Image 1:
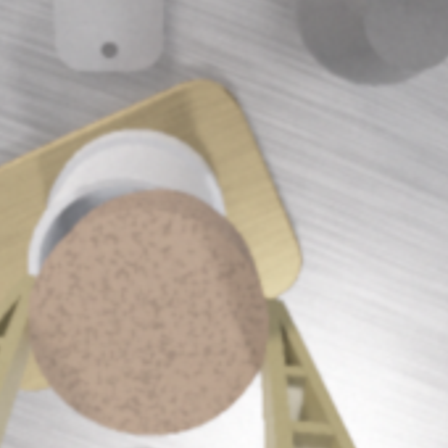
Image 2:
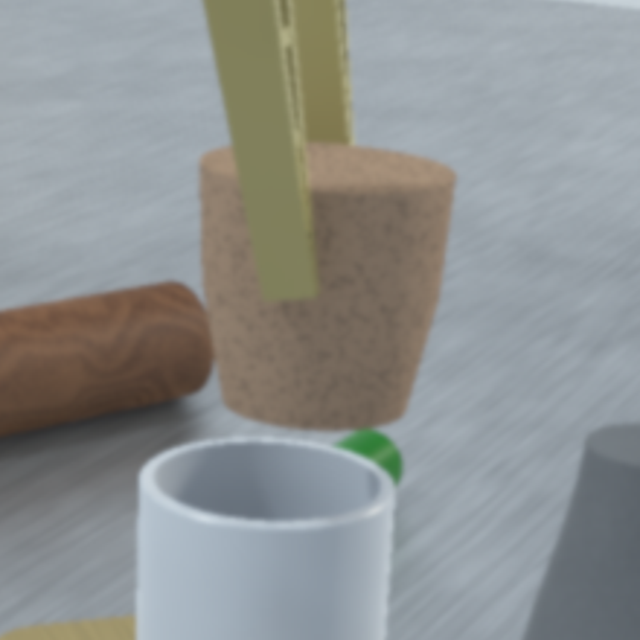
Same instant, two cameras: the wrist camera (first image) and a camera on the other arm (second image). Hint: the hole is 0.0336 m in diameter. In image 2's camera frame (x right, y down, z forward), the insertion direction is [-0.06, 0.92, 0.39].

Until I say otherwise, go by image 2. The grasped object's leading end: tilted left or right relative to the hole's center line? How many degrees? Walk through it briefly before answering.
Leading end at (314, 403)
30 mm back along its center line: (326, 191)
If it were straight, that would be at (325, 192)
The difference has a component of 1.3 px right
At about 7.39 px/mm, that's 1.3 / 7.39 = 0.2 mm
Its rear end leans asin(0.2 / 30) = 0° that way
So: 0 deg

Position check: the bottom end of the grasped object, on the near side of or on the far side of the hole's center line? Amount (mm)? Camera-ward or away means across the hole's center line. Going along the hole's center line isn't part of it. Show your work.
Image 2: leading end at (314, 403), hole at (267, 479)
Image 1: leading end at (163, 260), hole at (122, 270)
Let g be the gap along the axis, d the offset away from image 2's camera, and s the offset to the right in image 2
s ≈ 6.2 mm
In image 2 it looks 11.0 mm out along the axis: 0.94 g + 0.35 d = 11.0
In image 1 it looks 6.5 mm across the axis (right is positive): -0.95 d - 0.32 s = 6.5
Solving: g = 15.0 mm, d = -8.9 mm
So: near side, 8.9 mm

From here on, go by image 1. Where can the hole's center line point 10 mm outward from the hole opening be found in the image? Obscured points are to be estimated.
(118, 286)

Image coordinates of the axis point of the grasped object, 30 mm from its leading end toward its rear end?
(149, 320)

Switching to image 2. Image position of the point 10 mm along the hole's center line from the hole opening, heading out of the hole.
(270, 415)

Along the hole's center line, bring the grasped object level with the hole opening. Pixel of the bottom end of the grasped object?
(309, 503)

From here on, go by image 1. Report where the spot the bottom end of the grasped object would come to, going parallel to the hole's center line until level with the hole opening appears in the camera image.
(166, 237)
